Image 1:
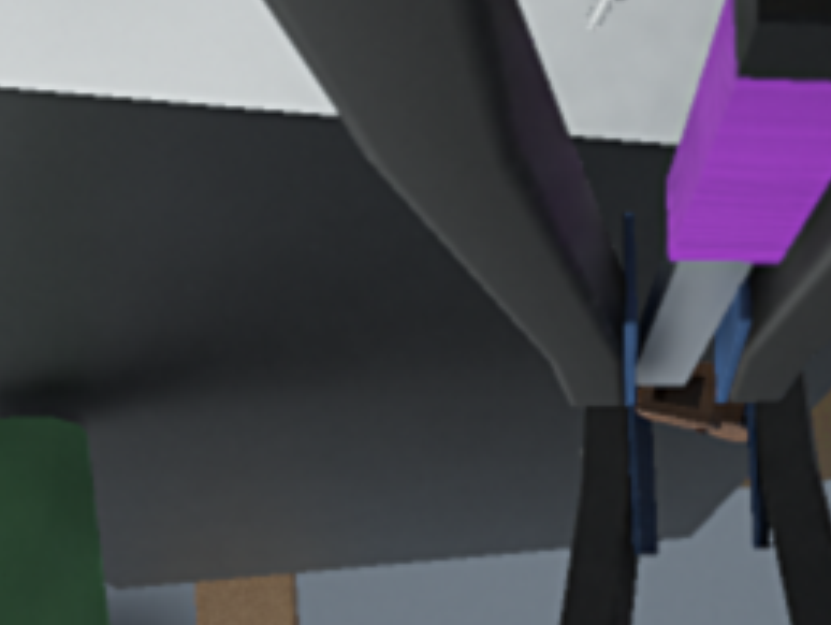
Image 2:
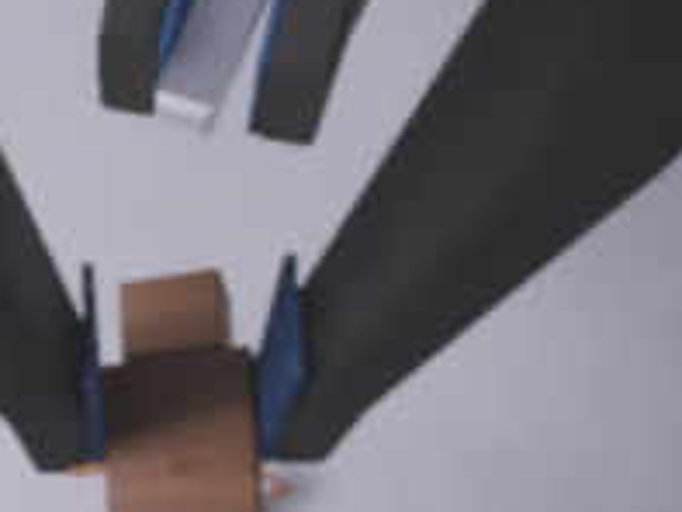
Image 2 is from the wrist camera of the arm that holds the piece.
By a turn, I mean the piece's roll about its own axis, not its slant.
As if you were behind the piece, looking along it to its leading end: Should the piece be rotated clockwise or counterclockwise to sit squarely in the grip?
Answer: clockwise

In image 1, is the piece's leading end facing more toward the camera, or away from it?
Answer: toward
